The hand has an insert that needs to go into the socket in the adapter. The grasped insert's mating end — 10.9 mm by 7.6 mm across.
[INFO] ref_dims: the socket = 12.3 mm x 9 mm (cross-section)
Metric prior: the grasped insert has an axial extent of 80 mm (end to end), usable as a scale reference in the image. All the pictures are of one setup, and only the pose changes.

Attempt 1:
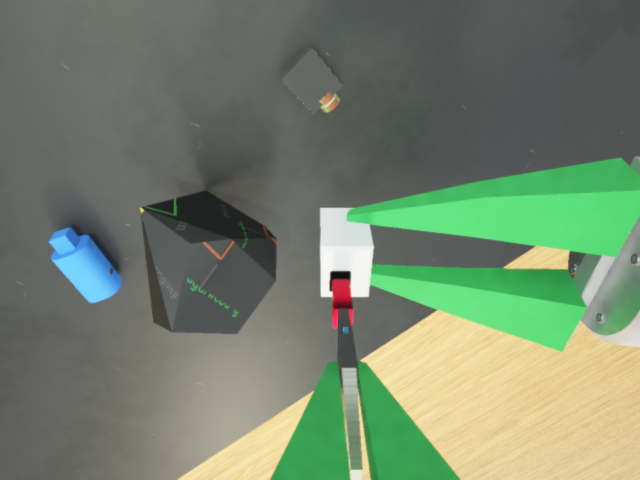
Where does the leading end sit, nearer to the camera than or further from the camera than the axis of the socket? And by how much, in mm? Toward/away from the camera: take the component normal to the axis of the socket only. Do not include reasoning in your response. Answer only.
0 mm
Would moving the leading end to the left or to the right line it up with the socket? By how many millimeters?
0 mm
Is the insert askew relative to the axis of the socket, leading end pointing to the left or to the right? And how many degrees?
0°
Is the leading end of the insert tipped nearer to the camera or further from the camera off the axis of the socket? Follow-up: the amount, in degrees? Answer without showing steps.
0°
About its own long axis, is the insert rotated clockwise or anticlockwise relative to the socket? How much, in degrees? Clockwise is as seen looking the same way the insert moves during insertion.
0°
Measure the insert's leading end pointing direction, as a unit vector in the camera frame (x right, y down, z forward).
[-0.01, -0.60, 0.80]

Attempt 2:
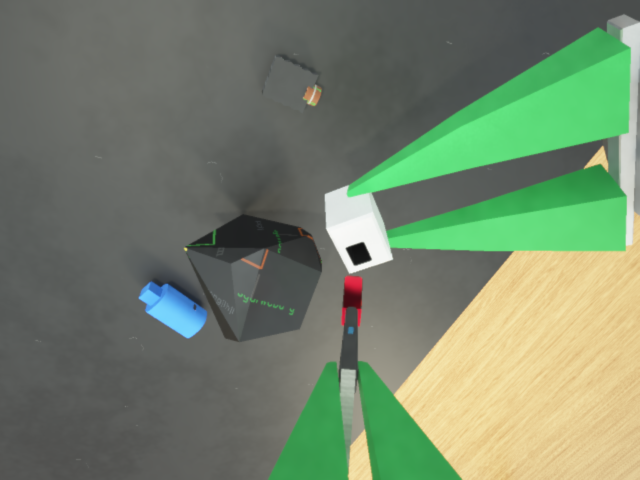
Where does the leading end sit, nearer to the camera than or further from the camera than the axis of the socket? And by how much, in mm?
further, 1 mm
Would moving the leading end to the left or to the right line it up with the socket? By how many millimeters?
right, 4 mm
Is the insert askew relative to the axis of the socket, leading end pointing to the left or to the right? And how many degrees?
right, 7°
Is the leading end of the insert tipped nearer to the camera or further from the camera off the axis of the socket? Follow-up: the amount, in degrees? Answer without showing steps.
nearer, 2°
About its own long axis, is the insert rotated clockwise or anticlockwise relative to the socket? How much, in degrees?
clockwise, 24°
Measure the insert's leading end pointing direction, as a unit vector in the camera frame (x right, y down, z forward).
[0.10, -0.64, 0.76]
